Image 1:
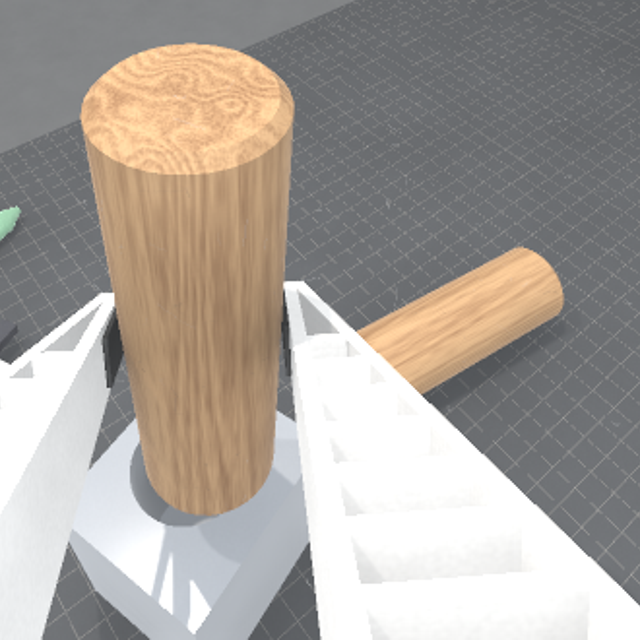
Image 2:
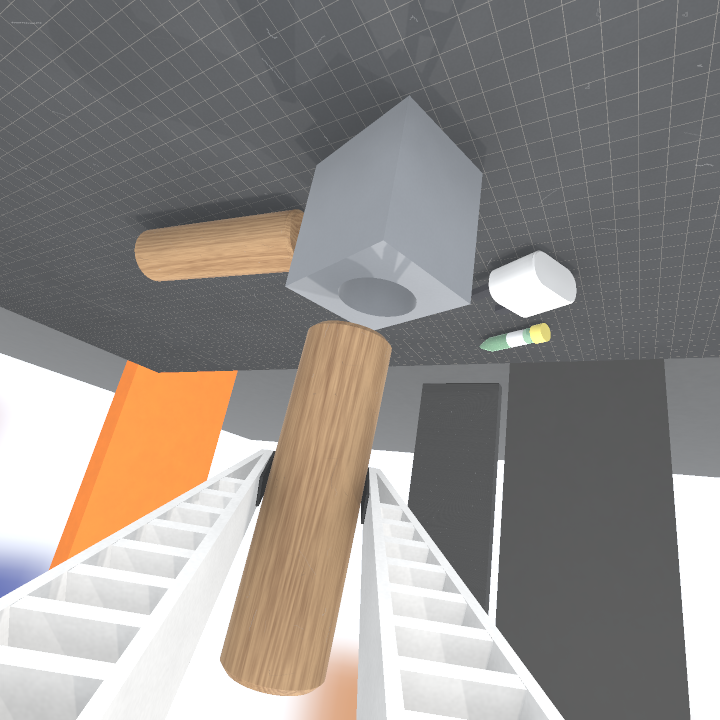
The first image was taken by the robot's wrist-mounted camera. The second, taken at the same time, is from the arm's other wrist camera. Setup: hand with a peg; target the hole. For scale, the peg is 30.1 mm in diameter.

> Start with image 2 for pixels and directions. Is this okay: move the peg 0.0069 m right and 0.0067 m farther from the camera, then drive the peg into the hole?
No. Tilt the peg's back end 2 degrees right and 2 degrees closer to the camera, pivoting on its tip. Then make that move, and slide it straight in.
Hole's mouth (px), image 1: [188, 465]
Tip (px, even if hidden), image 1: [209, 453]
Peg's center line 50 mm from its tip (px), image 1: [202, 324]
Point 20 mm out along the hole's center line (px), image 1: [181, 429]
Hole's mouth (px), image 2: [377, 298]
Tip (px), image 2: [350, 336]
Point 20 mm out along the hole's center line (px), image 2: [368, 346]
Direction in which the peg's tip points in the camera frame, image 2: [0.21, -0.93, 0.32]
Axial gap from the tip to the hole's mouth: 0.0201 m
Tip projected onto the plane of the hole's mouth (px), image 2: [360, 287]
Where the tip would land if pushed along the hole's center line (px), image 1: [215, 489]
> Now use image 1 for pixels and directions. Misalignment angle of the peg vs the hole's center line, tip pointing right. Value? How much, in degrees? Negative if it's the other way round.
-3
